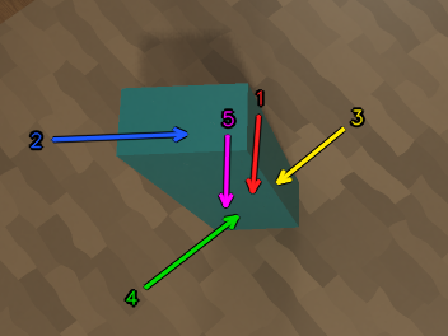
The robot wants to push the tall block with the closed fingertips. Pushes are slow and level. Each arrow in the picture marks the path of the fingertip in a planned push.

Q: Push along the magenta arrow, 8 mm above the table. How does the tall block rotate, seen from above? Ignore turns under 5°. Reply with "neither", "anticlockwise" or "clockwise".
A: anticlockwise
